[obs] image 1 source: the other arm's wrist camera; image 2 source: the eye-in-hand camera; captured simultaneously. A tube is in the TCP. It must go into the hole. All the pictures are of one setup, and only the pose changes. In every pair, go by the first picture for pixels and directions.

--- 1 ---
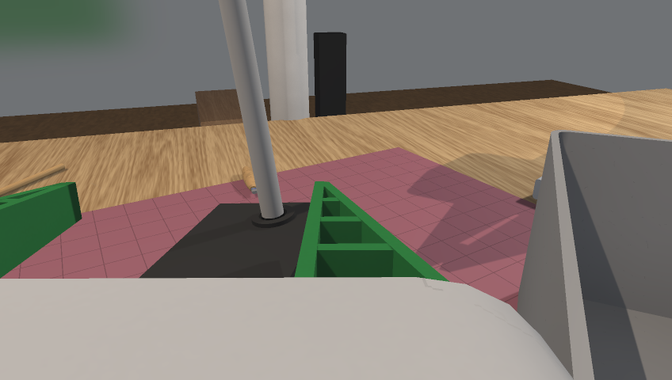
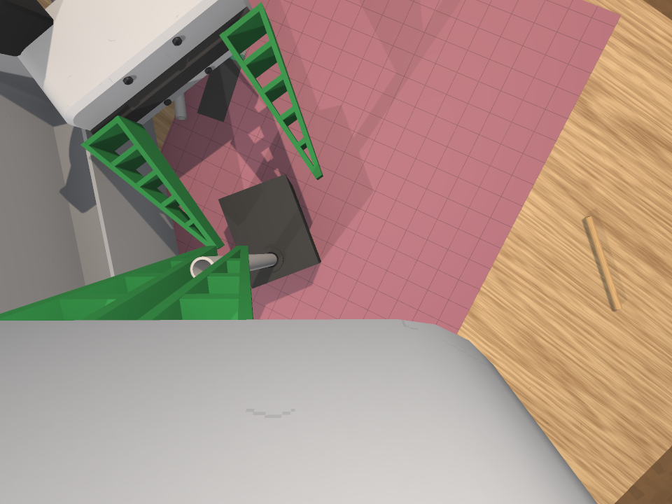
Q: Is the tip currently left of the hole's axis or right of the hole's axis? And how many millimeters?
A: 0 mm
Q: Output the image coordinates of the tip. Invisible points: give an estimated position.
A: (272,213)
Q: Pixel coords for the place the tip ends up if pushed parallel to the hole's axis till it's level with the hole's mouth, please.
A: (272,213)

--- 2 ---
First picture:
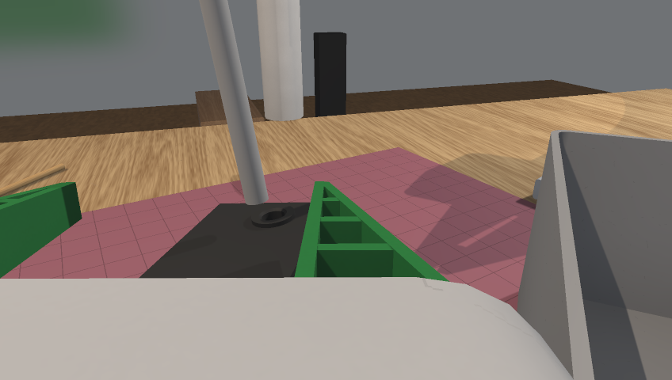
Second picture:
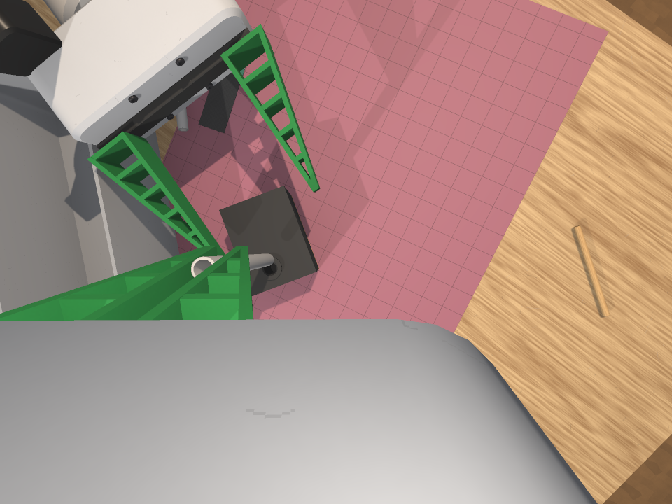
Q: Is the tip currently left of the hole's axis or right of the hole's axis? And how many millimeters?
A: left, 5 mm
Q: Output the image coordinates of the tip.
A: (257,200)
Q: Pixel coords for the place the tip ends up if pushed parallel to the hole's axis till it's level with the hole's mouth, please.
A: (261,221)

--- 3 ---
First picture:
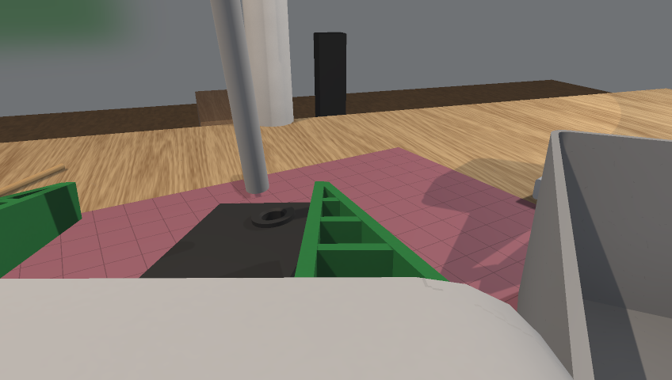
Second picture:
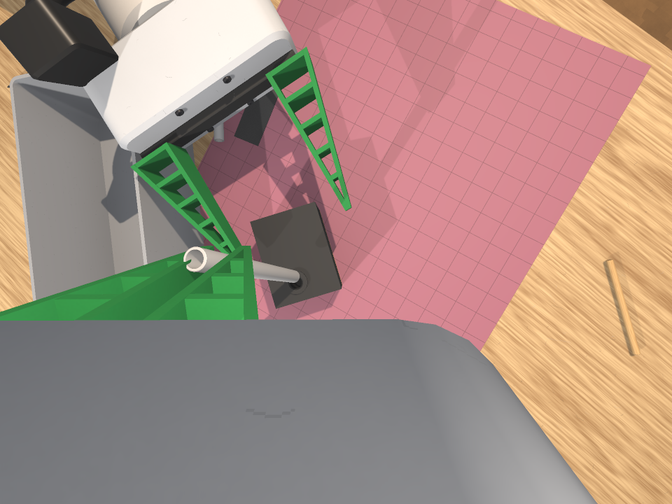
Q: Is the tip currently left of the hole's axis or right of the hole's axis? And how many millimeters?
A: left, 4 mm
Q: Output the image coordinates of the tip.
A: (257,187)
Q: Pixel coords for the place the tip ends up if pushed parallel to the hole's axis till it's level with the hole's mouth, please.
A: (263,219)
